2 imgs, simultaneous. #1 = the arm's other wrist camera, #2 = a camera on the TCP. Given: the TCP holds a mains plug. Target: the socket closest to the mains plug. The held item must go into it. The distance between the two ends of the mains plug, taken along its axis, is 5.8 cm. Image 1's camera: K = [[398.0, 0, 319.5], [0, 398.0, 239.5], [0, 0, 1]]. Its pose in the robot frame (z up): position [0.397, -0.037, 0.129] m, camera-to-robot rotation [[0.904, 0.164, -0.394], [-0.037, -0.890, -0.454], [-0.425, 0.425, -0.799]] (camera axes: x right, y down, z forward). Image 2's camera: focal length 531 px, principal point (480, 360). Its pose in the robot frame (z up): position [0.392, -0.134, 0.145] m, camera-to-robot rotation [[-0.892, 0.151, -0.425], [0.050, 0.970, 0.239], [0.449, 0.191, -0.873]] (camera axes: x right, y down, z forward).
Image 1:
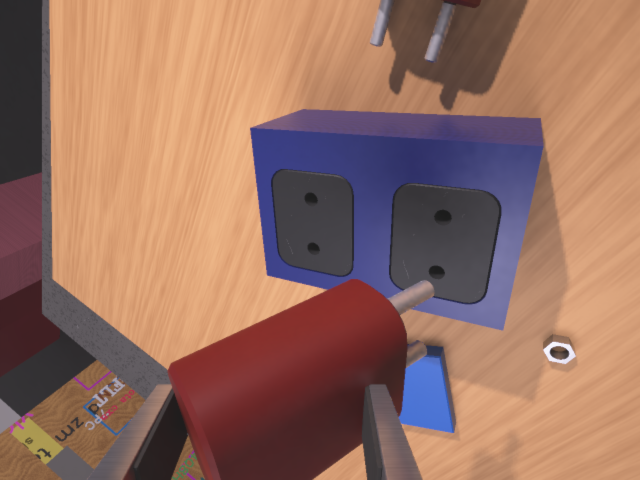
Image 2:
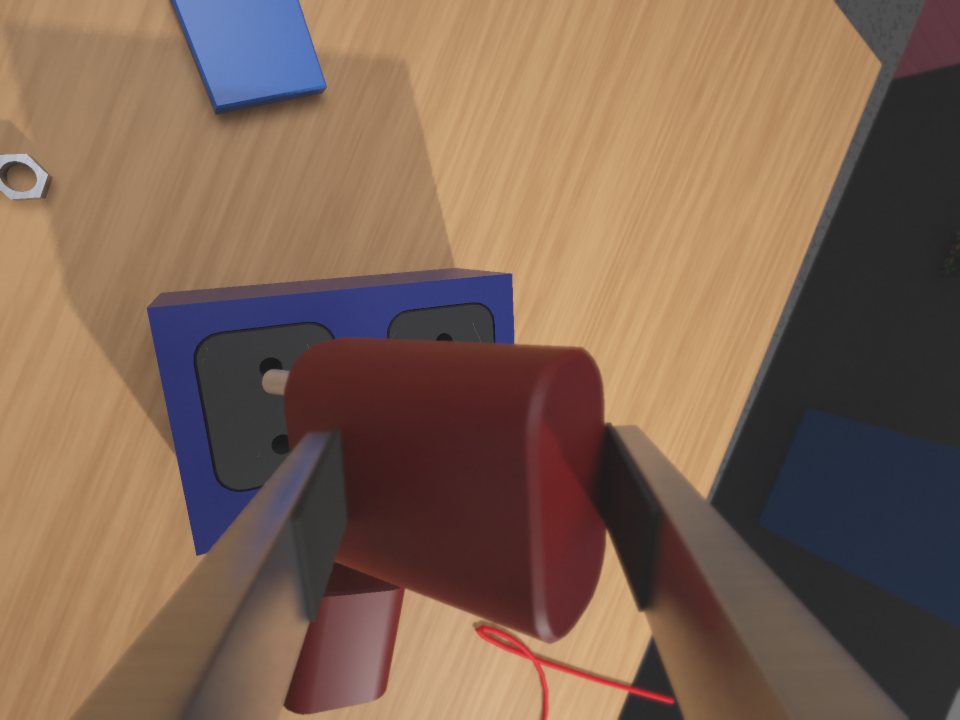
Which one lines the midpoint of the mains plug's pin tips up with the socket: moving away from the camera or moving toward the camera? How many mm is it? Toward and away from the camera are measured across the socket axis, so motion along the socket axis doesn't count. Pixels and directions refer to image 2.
Away, 4.9 mm
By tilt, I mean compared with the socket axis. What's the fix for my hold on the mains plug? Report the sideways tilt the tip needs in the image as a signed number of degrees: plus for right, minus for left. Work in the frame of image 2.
30°
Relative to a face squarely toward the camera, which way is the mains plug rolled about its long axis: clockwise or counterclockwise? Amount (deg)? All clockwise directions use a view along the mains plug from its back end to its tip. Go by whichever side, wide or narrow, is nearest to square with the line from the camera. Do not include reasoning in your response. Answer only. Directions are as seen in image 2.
Counterclockwise, 27 degrees
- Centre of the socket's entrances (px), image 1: (439, 245)
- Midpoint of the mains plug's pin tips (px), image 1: (425, 318)
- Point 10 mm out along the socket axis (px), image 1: (433, 261)
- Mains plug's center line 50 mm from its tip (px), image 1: (239, 429)
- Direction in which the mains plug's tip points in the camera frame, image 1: [0.82, -0.32, 0.48]
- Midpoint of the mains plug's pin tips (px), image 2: (278, 432)
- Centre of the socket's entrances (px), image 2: (276, 406)
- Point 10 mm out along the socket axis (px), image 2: (282, 419)
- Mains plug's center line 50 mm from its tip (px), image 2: (520, 482)
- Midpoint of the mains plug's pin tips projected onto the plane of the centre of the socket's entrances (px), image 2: (262, 390)
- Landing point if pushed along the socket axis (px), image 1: (446, 260)
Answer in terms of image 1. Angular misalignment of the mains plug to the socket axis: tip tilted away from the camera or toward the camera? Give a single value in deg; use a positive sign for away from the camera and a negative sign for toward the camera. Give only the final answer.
-9
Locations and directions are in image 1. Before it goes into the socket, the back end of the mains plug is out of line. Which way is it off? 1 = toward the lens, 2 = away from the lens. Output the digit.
2
